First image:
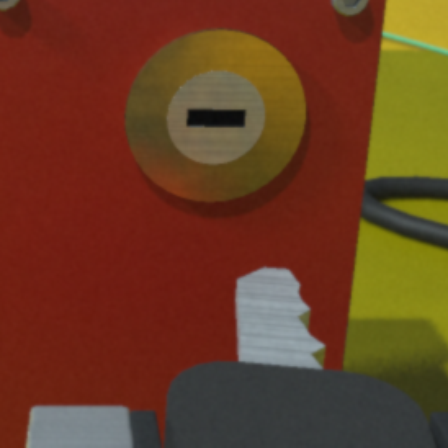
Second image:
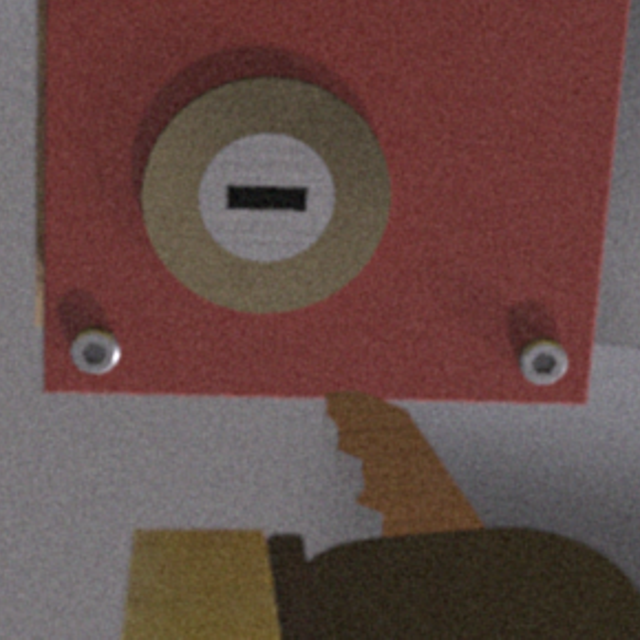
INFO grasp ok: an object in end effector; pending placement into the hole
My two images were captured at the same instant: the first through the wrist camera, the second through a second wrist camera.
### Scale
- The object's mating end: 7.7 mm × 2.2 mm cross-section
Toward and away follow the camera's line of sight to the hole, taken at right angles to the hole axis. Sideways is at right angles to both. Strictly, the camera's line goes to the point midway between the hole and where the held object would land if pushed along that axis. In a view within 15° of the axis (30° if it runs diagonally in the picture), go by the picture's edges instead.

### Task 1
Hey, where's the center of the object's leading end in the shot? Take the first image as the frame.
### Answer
x=275, y=278

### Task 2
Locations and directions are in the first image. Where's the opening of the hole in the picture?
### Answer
x=216, y=118

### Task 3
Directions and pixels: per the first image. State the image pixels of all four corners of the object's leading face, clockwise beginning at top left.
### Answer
x=264, y=267, x=288, y=269, x=286, y=289, x=262, y=287

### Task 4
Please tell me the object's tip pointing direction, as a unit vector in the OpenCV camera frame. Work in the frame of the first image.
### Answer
[0.12, -0.26, 0.96]

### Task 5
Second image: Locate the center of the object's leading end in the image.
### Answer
x=339, y=404

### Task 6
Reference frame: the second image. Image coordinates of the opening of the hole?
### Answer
x=266, y=198

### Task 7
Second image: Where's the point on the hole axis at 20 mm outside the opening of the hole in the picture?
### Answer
x=279, y=276

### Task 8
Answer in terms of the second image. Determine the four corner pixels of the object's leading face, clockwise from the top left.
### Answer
x=325, y=392, x=356, y=390, x=354, y=417, x=323, y=419

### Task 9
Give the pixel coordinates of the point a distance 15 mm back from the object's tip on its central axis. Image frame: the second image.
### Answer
x=409, y=523

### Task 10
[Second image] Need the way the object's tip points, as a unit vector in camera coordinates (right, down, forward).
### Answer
[-0.20, -0.26, 0.95]

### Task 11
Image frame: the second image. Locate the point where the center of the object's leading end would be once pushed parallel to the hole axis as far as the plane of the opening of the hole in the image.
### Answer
x=292, y=193

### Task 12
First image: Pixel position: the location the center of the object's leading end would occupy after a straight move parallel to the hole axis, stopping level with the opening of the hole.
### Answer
x=197, y=122

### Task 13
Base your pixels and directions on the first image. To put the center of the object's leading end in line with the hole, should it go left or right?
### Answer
right

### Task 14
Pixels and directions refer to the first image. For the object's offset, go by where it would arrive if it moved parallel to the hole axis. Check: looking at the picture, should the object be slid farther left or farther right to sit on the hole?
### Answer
Farther right

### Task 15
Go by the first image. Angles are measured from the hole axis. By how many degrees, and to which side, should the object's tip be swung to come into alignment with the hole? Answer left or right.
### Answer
9 degrees, left

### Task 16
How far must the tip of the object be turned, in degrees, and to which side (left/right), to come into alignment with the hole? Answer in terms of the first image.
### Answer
9 degrees, left

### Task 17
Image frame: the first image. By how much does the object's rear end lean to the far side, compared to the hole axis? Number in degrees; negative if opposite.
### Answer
-6

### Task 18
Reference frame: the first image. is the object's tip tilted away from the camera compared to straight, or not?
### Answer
yes

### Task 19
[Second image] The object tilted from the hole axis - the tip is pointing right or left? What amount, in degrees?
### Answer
10 deg left

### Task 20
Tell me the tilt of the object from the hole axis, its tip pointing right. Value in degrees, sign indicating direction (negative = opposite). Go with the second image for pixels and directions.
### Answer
-10
